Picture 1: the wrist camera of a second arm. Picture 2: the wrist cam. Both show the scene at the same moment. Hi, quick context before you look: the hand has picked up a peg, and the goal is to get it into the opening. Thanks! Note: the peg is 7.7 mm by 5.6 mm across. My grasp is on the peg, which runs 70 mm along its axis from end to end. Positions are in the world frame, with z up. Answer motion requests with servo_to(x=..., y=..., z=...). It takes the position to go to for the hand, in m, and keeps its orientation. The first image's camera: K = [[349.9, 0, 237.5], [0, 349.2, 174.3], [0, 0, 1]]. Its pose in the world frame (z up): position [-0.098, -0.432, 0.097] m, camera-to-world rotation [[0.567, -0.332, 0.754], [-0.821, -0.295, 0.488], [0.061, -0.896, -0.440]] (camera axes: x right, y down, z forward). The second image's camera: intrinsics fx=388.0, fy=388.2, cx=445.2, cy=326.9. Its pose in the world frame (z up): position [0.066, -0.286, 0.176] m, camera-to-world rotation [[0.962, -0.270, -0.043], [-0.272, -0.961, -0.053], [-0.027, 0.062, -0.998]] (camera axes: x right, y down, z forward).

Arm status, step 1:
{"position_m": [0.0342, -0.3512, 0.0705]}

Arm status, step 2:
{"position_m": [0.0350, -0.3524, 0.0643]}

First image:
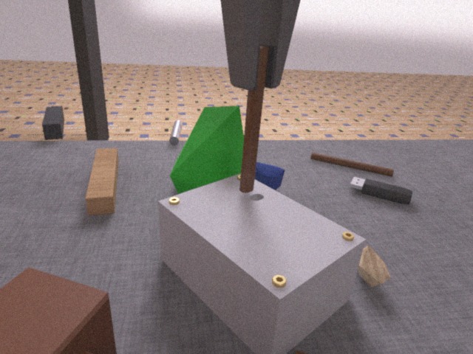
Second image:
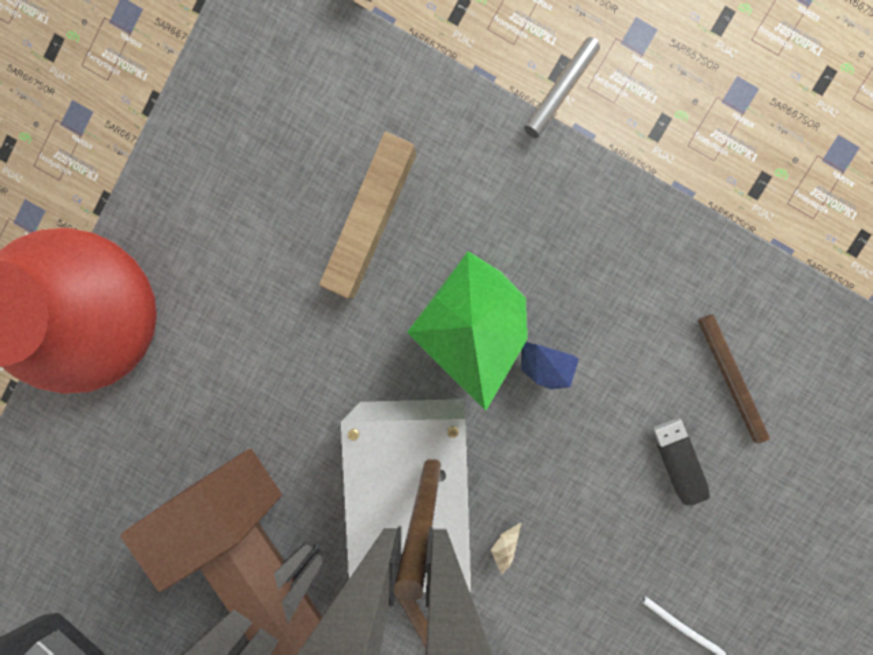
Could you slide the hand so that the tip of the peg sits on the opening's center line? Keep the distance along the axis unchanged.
servo_to(x=0.0354, y=-0.3585, z=0.0643)
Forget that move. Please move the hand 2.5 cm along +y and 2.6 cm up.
servo_to(x=0.0350, y=-0.3274, z=0.0903)
